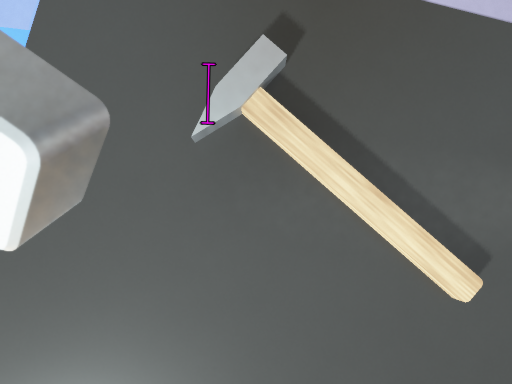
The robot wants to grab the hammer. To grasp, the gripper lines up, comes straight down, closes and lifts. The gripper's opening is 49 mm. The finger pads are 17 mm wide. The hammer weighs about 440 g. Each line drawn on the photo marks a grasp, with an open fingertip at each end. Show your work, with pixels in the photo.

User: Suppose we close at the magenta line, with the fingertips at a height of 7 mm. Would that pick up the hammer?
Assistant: Open fingertips: (207, 123) and (208, 64)
Way in: a finger hits the hammer at (215, 118).
Answer: No
